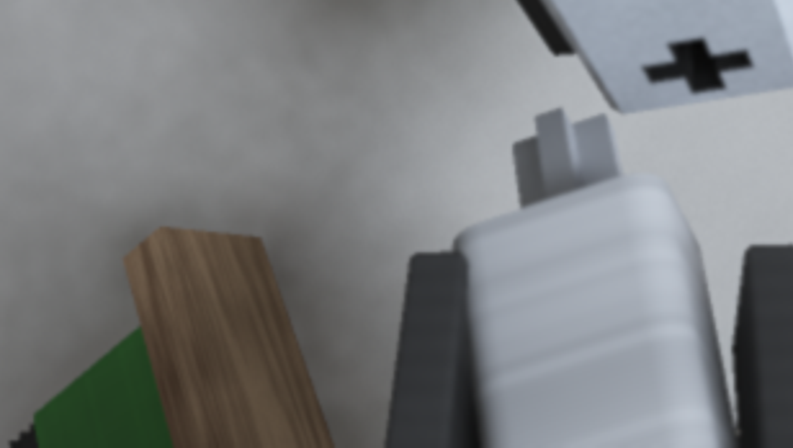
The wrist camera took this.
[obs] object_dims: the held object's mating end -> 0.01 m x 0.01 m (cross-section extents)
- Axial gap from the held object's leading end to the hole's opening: 4.7 mm
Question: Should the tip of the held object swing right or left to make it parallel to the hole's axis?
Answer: Right
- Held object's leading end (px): (562, 134)
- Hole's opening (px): (697, 66)
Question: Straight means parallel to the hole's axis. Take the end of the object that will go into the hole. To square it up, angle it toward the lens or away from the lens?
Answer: Toward the lens
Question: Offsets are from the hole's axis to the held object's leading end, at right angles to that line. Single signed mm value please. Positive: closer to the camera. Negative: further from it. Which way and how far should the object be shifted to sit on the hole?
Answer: 4.5
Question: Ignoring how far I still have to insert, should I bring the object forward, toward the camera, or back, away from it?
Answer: I should bring it forward.
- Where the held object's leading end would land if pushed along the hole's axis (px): (563, 92)
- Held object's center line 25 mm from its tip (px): (607, 389)
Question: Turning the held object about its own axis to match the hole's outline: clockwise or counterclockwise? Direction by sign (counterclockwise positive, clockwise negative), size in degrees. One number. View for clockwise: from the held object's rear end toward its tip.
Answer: 1.4
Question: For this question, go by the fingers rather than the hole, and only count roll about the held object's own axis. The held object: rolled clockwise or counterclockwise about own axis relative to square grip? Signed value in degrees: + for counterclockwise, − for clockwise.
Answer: 13.8
